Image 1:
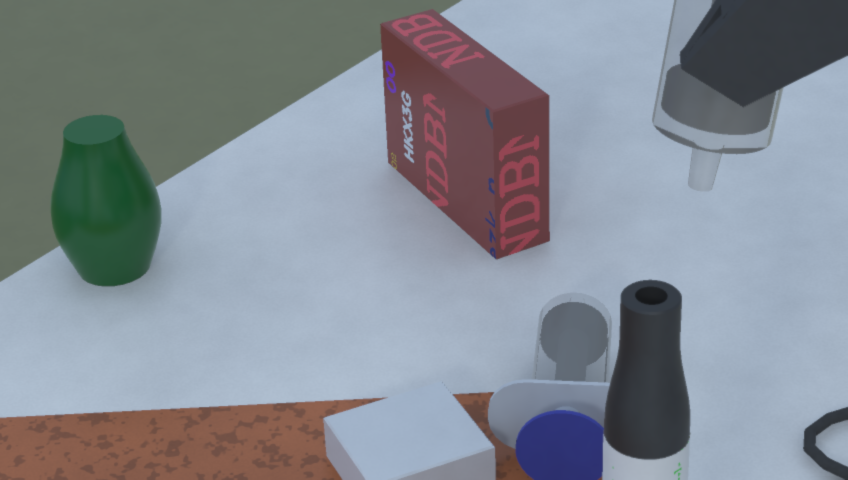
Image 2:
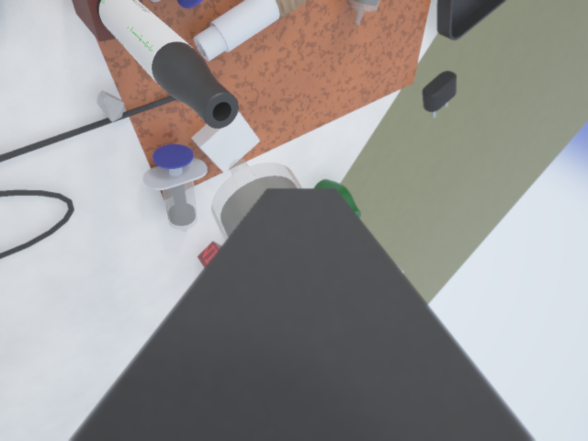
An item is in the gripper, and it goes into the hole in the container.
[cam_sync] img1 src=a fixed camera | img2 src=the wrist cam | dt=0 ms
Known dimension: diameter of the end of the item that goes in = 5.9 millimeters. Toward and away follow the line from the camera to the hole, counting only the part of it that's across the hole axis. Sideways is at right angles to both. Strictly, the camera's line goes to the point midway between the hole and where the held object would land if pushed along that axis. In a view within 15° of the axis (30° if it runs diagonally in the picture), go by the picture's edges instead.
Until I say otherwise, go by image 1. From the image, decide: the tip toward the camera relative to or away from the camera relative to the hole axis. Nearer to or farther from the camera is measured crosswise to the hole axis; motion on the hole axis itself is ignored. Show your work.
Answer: Image 1: tip at (700, 186), hole at (651, 295)
Image 2: tip at (237, 165), hole at (222, 111)
Let g be the gap along the axis, d the offset away from image 1's camera, and s the offset to the right in image 1
s ≈ 8.6 mm
In image 1 it looks 21.3 mm out along the axis: 0.83 g + 0.56 d - 0.01 s = 21.3
In image 2 it looks 7.4 mm across the axis (down is positive): 0.63 d + 0.78 s = 7.4
Solving: g = 25.0 mm, d = 1.1 mm
Answer: away

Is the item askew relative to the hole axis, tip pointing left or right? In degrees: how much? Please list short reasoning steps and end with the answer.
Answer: Tip at (700, 186)
10 mm back along its center line: (709, 138)
If it were straight, that would be at (702, 140)
The difference has a component of 7.5 px right
At about 5.34 px/mm, that's 7.5 / 5.34 = 1.4 mm
Its rear end leans asin(1.4 / 10) = 8° that way, so its tip points left
Answer: 8 degrees left

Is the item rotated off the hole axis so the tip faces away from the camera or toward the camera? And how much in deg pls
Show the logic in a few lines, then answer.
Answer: Tip at (700, 186)
10 mm back along its center line: (709, 138)
If it were straight, that would be at (702, 140)
The difference has a component of 3.1 px away from the camera
At about 2.61 px/mm, that's 3.1 / 2.61 = 1.2 mm
Its rear end leans asin(1.2 / 10) = 7° that way, so its tip points toward the camera
Answer: 7 degrees toward

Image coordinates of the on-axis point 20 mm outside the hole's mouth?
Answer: (654, 210)

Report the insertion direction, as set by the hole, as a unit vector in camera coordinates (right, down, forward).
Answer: [0.04, 0.84, 0.54]

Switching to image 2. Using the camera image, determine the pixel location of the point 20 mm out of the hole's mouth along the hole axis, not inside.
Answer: (255, 144)

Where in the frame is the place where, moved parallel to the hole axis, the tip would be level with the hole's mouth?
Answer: (196, 121)

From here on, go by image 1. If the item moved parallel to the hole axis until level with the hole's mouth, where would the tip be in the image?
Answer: (694, 294)

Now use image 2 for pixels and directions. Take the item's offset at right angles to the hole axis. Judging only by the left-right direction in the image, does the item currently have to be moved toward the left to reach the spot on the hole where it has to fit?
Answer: No

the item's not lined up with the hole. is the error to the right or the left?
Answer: to the left
